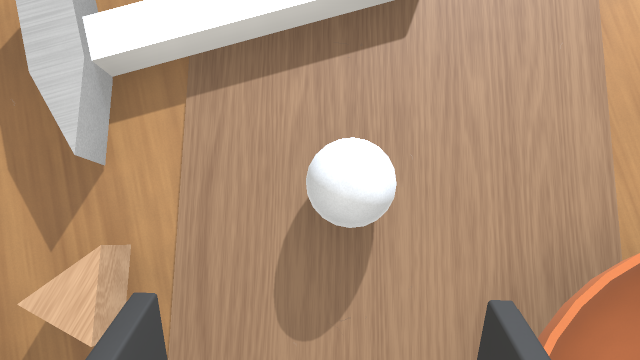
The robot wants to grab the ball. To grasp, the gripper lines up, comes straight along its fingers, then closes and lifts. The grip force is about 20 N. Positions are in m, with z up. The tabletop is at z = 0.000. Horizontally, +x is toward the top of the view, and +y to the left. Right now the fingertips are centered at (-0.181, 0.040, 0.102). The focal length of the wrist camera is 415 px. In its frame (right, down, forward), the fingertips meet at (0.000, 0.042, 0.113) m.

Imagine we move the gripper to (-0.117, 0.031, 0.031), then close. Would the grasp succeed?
Yes.

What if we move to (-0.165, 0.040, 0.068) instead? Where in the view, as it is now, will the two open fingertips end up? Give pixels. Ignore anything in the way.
(202, 264) and (442, 269)

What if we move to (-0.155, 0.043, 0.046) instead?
(211, 237) and (418, 241)

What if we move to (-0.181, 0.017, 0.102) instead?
(249, 330) and (567, 337)

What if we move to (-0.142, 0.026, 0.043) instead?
(253, 207) and (456, 211)
